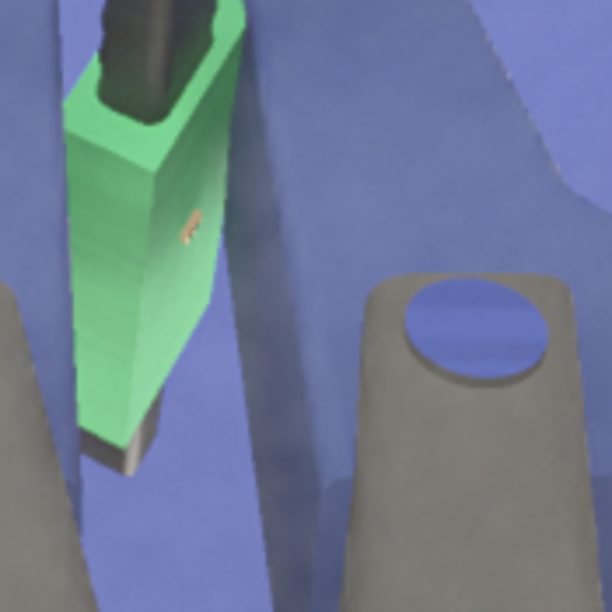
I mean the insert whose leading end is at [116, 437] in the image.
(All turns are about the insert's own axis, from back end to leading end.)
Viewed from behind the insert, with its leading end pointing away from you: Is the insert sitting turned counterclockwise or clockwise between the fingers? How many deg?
30.2° clockwise
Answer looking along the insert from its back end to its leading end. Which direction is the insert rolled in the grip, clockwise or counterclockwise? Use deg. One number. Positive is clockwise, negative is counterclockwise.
30.2
